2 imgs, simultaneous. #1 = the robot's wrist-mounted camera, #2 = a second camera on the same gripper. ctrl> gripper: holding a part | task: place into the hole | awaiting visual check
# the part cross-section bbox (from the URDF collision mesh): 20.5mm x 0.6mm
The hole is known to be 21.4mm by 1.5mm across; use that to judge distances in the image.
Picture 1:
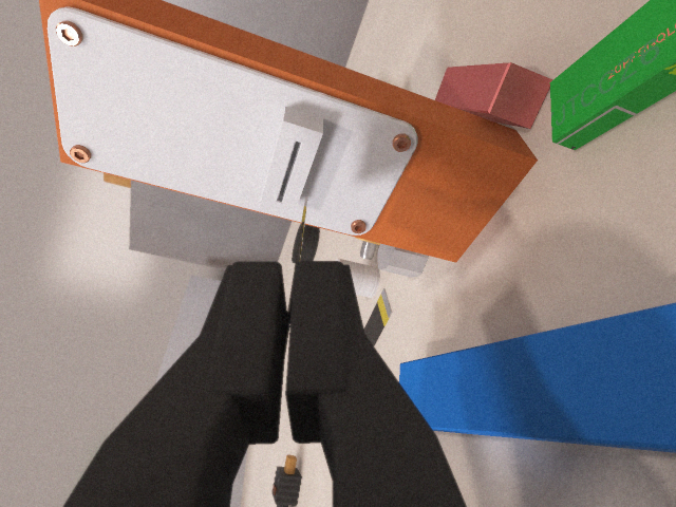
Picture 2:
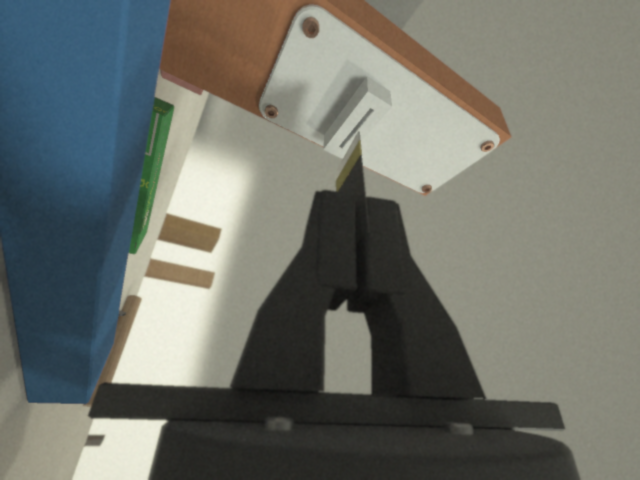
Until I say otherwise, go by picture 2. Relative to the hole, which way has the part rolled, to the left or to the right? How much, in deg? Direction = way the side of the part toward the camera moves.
11 degrees left

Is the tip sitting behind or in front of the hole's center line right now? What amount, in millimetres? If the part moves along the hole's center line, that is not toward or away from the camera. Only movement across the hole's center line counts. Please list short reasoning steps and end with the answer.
Picture 2: tip at (346, 153), hole at (354, 130)
Picture 1: tip at (303, 227), hole at (288, 174)
Let g be the gap along the axis, d the offset away from picture 2's camera, and s the offset to the right in picture 2
s ≈ -3.2 mm
In picture 2 it looks 7.5 mm out along the axis: 0.64 g + 0.77 d + 0.02 s = 7.5
In picture 1 it looks 13.5 mm out along the axis: 0.55 g - 0.75 d + 0.37 s = 13.5
Solving: g = 18.8 mm, d = -5.8 mm
Answer: 5.8 mm in front

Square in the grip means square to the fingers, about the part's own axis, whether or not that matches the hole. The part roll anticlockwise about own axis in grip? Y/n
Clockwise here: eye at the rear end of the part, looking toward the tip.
no

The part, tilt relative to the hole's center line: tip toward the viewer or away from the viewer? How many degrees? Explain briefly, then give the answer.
If it were straight, the part would be seen about 44° from end-on
It's seen about 46° from end-on
Its rear end leans 46 - 44 = 2° away from the viewer, so its tip points toward the viewer
Answer: 2 degrees toward
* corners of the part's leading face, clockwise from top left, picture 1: (305, 197), (307, 197), (301, 254), (298, 254)
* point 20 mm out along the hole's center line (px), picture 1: (283, 217)
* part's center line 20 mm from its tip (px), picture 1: (294, 283)
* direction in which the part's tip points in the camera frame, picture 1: [0.04, -0.68, 0.73]
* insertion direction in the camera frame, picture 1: [-0.03, -0.70, 0.72]
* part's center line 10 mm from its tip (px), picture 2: (348, 176)
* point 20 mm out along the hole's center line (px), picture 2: (355, 167)
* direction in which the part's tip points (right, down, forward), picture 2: [-0.02, -0.90, 0.44]
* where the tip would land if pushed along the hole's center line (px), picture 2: (346, 117)
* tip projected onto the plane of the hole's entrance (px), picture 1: (305, 187)
